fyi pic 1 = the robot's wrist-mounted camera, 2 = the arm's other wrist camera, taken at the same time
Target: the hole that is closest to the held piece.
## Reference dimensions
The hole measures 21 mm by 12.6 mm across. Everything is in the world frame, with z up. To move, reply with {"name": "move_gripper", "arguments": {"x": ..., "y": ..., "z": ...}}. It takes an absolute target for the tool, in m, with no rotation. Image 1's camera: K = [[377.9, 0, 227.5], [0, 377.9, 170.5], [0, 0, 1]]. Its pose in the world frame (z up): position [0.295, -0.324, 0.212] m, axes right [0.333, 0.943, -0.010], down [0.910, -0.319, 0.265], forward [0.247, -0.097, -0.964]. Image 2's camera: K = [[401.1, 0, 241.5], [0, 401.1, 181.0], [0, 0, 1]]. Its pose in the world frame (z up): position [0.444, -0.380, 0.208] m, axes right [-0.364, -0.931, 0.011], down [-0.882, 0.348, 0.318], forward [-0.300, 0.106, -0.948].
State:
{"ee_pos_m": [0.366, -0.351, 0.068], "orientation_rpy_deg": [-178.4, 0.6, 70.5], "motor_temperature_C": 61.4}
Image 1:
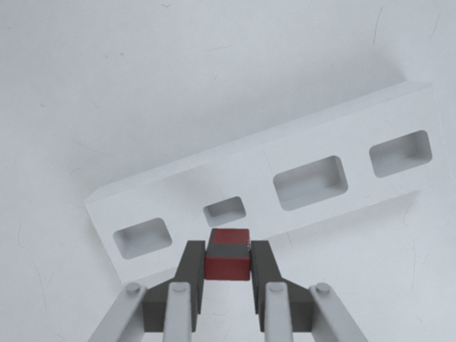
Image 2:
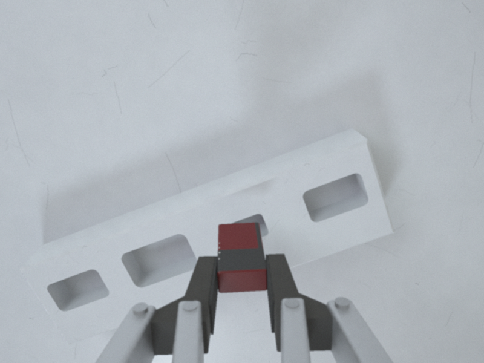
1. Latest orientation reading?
[-178.4, 0.6, 70.5]
